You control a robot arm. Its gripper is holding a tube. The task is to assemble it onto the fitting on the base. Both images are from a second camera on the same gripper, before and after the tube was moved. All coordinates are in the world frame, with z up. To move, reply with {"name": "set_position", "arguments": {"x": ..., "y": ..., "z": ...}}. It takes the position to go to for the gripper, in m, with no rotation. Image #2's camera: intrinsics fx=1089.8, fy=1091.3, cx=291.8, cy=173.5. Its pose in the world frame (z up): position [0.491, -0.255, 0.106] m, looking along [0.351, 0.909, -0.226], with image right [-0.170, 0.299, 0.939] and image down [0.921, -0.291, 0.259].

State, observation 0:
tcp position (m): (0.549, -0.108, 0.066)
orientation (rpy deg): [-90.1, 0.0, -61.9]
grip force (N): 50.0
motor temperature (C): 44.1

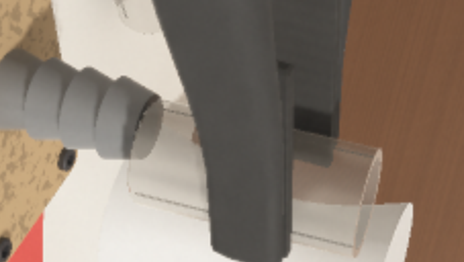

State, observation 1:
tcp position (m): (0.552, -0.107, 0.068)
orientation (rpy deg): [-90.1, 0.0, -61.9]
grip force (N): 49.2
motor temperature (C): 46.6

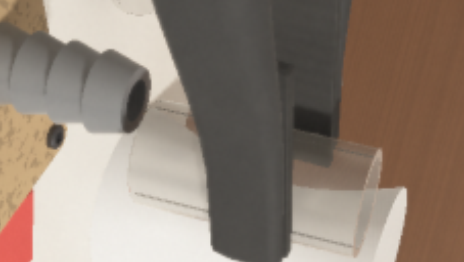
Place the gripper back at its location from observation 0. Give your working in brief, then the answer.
Now at (0.552, -0.107, 0.068)
Move by (-0.003, -0.001, -0.002)
x: 0.552 - 0.003 = 0.549
y: -0.107 - 0.001 = -0.108
z: 0.068 - 0.002 = 0.066
=> {"name": "set_position", "arguments": {"x": 0.549, "y": -0.108, "z": 0.066}}
